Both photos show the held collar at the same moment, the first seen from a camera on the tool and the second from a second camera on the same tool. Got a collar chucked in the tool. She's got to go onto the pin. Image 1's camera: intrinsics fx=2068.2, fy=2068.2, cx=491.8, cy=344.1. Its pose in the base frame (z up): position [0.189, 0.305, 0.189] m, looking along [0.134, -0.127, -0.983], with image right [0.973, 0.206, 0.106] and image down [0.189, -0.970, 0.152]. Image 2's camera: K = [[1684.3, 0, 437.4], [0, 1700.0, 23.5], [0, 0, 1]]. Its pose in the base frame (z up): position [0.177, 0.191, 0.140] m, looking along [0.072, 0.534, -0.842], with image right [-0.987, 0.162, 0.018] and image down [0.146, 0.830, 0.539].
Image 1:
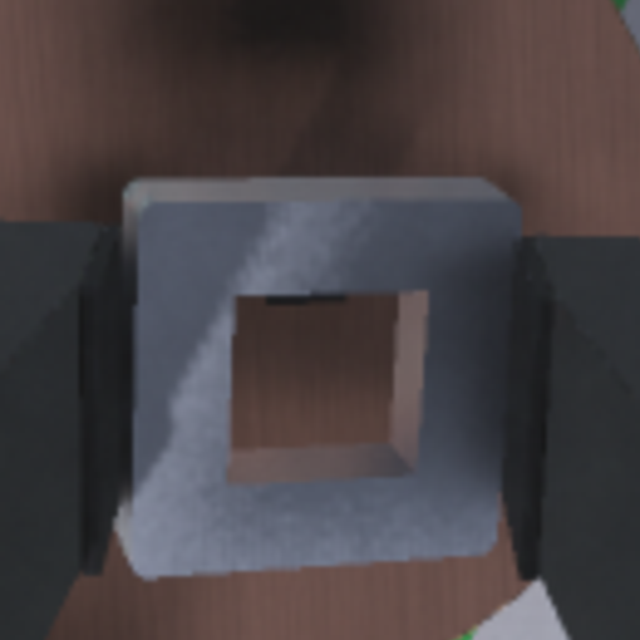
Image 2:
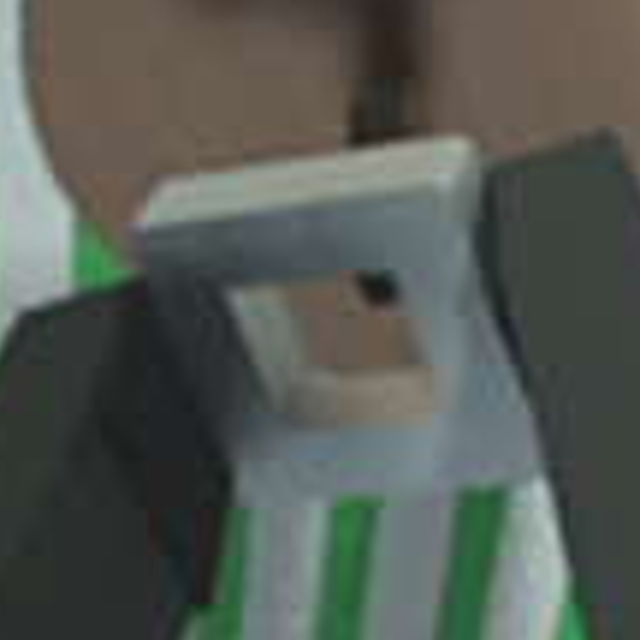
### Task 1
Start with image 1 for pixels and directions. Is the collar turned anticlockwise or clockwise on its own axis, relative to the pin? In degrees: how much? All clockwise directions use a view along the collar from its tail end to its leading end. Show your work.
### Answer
Across its leading end, its midline runs from [118, 364] to [479, 352]
Matched to the pin, that would run from [118, 379] to [480, 337]
So it's rolled about 5° clockwise
Answer: clockwise, 5°
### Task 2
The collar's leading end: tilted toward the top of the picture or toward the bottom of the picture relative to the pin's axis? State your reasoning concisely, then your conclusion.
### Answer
Leading end at [304, 358]
10 mm back along its center line: [339, 402]
If it were straight, that would be at [306, 380]
The difference has a component of 23.6 px toward the bottom of the picture
At about 14.11 px/mm, that's 23.6 / 14.11 = 1.7 mm
Its tail end leans asin(1.7 / 10) = 10° that way, so its leading end points toward the top of the picture
Answer: up
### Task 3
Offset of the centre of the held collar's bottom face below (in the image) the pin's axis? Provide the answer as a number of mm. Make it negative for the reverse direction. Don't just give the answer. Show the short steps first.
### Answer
Leading end at [304, 358], pin at [304, 263]
Gap along the axis ≈ 9.9 mm
Pushed straight on, it lands at [302, 338]
Its miss has a component of 74.5 px toward the bottom of the picture
Scale that way ≈ 12.58 px/mm
Offset = 74.5 / 12.58 = 5.9 mm
Answer: 5.9
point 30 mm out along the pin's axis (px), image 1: [312, 316]
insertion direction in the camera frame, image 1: [-0.11, -0.15, 0.98]
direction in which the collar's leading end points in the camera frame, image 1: [-0.32, -0.31, 0.89]
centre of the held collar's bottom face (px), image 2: [363, 302]
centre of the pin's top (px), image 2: [389, 273]
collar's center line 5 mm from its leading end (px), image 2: [345, 340]
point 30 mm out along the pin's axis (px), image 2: [386, 548]
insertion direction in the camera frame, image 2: [-0.02, -0.54, 0.84]
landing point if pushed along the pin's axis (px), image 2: [365, 223]
